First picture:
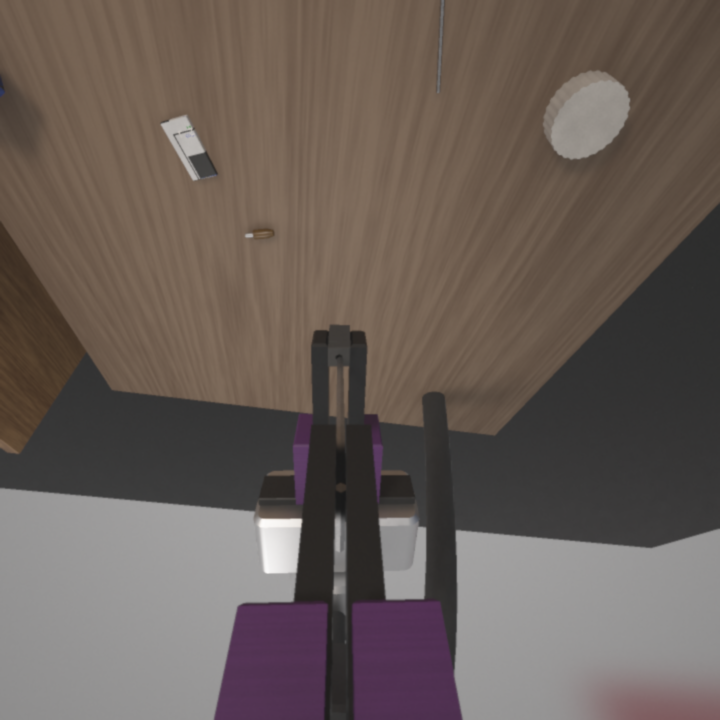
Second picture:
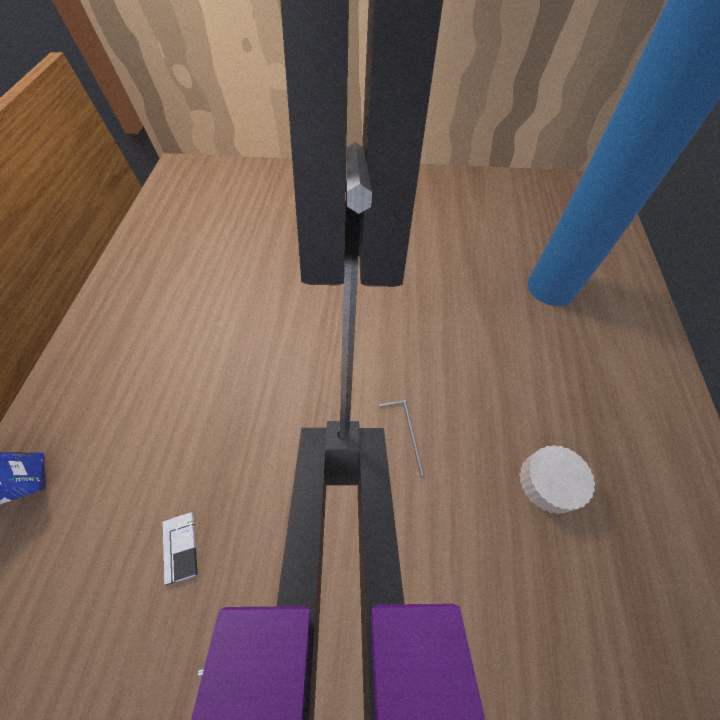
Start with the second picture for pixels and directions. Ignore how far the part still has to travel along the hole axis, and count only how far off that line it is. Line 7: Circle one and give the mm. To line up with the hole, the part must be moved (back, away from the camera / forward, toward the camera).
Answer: Back, away from the camera, 0.9 mm
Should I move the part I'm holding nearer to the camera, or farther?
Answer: I should move it farther.
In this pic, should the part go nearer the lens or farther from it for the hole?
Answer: Farther
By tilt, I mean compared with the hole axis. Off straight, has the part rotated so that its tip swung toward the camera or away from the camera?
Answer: Toward the camera
